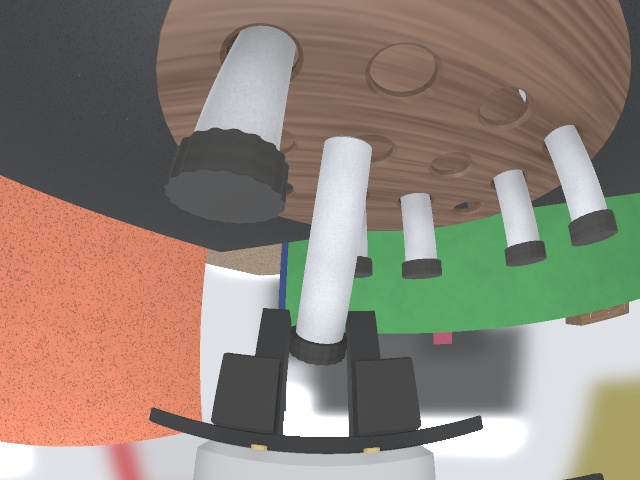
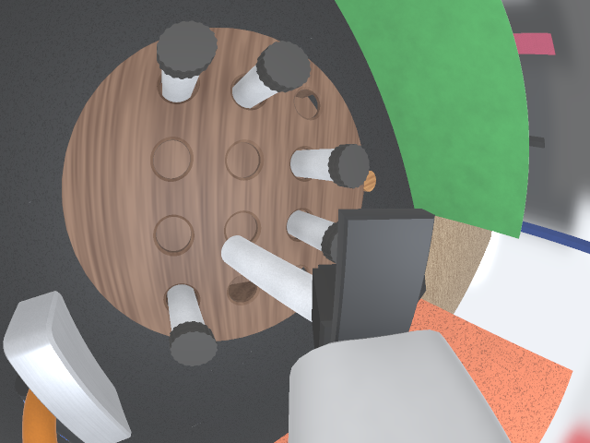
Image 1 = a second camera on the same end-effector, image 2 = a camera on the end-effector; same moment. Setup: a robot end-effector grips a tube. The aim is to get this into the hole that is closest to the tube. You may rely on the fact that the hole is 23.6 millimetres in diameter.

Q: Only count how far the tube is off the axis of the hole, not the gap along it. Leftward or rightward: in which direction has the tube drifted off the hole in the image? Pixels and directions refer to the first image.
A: Leftward

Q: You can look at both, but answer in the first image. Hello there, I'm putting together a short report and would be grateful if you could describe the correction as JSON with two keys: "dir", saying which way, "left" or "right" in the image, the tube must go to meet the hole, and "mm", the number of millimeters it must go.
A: {"dir": "right", "mm": 9}

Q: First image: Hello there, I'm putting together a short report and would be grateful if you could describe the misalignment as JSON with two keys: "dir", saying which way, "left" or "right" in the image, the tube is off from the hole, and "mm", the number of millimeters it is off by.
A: {"dir": "left", "mm": 9}

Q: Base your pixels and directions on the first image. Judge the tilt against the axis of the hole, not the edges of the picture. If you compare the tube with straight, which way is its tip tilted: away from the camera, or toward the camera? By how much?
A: Toward the camera, 16 degrees

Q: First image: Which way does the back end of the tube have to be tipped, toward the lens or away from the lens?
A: Toward the lens

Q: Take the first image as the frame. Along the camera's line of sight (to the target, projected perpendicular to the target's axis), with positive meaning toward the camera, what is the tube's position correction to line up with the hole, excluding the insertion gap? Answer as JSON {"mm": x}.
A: {"mm": -11}

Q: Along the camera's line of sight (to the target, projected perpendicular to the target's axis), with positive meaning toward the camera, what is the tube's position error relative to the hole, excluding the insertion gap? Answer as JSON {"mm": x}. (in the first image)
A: {"mm": 11}

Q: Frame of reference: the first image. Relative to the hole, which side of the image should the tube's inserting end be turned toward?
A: Left

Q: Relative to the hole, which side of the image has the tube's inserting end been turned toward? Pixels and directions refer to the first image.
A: Right
